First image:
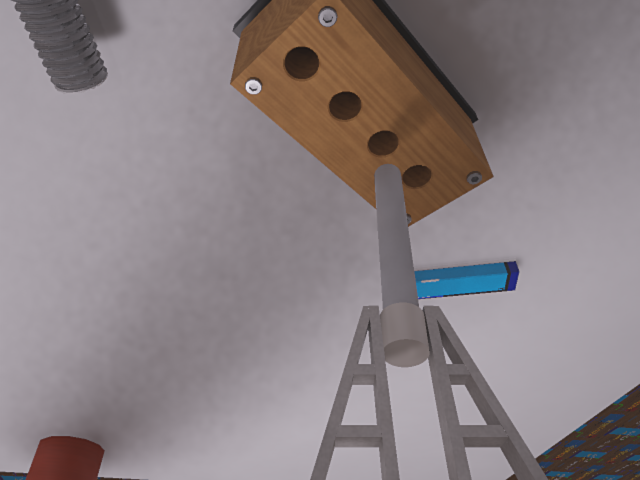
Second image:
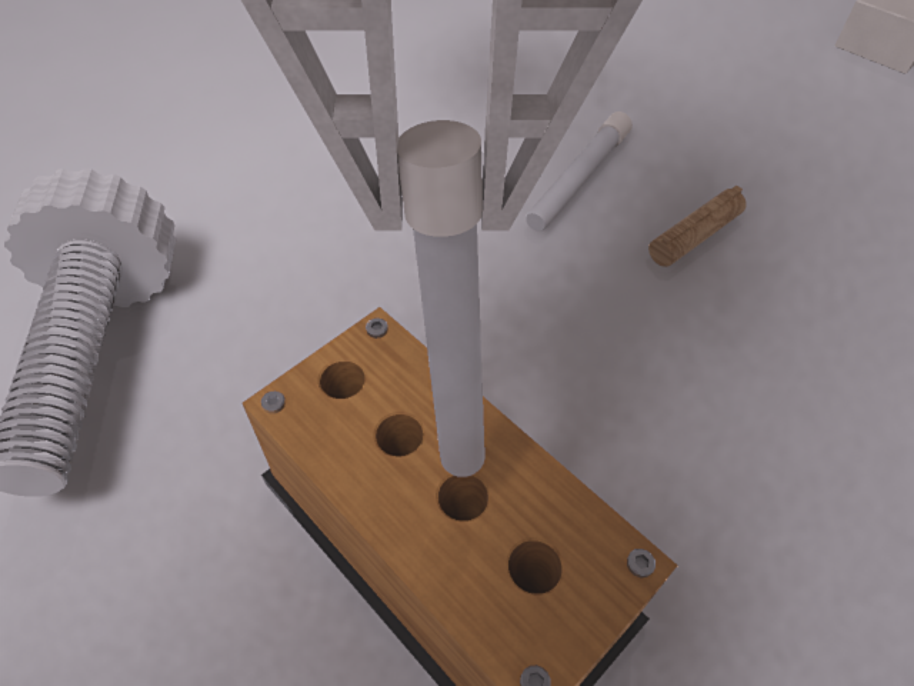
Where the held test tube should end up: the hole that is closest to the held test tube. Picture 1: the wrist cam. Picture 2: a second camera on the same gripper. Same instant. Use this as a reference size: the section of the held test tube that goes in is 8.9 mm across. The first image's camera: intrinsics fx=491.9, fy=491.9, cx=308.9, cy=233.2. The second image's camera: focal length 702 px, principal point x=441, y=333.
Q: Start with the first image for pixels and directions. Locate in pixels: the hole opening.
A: x=383, y=144
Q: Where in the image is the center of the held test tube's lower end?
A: x=387, y=173
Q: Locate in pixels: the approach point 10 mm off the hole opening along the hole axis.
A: x=386, y=161
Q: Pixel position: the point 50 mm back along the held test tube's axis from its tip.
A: x=398, y=281
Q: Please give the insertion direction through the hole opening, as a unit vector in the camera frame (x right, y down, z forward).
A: [0.00, -0.72, 0.69]
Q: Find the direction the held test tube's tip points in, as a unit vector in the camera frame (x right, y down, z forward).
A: [0.06, -0.65, 0.76]
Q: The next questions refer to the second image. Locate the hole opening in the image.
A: x=463, y=495
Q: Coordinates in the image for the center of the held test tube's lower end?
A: x=462, y=459
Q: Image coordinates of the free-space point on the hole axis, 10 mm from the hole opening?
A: x=464, y=475
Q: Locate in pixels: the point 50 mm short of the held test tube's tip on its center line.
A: x=448, y=275
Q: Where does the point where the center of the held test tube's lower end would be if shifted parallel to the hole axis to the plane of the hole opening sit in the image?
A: x=460, y=495
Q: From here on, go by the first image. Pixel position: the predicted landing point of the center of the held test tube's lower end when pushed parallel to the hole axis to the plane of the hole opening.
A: x=382, y=143
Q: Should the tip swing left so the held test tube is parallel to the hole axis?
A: yes
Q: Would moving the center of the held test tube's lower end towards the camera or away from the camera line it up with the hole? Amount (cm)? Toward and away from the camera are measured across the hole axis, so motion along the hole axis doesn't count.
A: 0.0 cm
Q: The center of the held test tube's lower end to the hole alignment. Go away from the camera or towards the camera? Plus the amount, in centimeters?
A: 0.0 cm
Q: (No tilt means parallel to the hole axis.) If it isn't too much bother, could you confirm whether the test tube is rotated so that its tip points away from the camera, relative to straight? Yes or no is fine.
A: Yes
